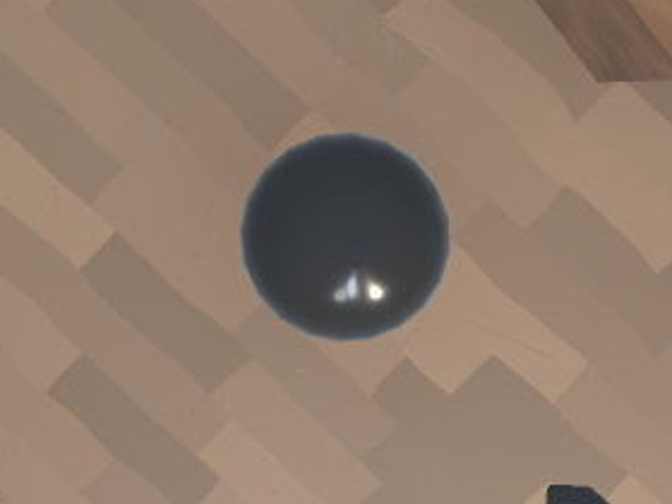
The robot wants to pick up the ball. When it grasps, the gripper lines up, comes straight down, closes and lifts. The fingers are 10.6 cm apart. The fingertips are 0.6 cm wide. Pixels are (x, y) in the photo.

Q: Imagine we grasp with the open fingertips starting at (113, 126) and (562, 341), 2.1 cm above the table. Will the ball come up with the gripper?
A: Yes
